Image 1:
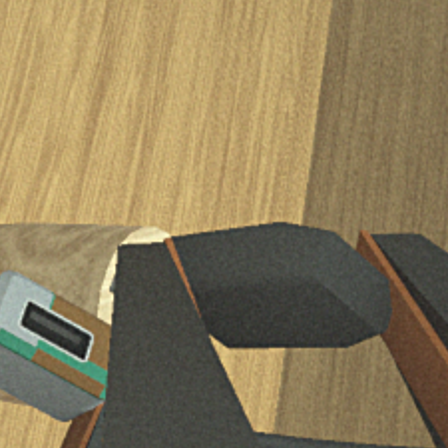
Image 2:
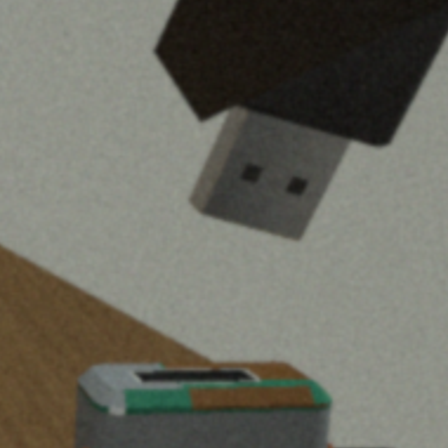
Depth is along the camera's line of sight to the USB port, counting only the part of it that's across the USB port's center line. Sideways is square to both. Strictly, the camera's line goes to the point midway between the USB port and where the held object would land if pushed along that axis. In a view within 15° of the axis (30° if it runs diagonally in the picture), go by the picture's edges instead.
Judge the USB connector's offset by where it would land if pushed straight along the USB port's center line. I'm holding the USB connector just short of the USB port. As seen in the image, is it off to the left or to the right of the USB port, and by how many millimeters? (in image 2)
To the right, 4.0 mm
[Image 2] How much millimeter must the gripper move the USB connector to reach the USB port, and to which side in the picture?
4.0 mm to the left
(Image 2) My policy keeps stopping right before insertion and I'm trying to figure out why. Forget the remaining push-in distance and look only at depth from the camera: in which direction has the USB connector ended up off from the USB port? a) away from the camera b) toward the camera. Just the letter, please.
a
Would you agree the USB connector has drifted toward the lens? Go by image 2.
No
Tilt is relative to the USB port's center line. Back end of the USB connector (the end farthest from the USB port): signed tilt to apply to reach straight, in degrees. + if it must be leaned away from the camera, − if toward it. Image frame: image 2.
5°
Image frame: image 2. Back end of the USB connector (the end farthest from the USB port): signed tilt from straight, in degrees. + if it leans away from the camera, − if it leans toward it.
-5°
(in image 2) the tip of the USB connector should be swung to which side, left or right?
right
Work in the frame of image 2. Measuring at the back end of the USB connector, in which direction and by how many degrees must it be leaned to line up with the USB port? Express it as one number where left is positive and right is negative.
+20°
